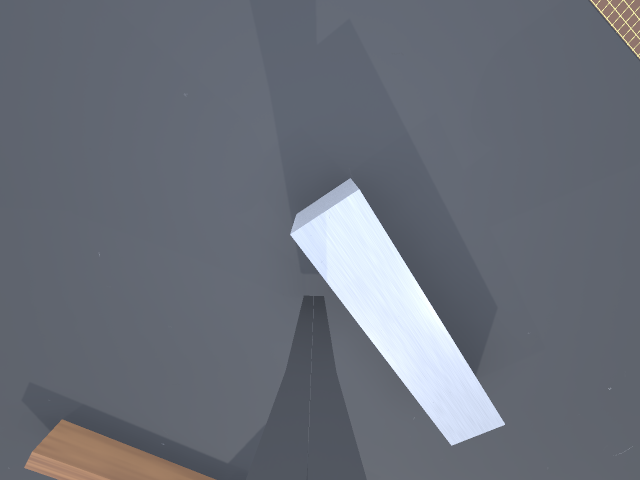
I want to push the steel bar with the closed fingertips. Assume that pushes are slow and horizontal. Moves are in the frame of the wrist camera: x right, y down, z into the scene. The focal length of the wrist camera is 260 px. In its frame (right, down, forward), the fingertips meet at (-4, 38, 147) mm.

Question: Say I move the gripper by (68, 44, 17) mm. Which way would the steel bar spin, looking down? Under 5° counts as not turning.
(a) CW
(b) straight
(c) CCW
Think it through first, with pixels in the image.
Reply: The push goes from (313, 307) to (421, 370).
In the image, it goes mostly right.
The center of mass is at (405, 324). Projected to the push's height, it's at (403, 319).
The push's line passes below the center of mass.
Pushing right, below the center of mass, turns it counterclockwise.
Answer: c
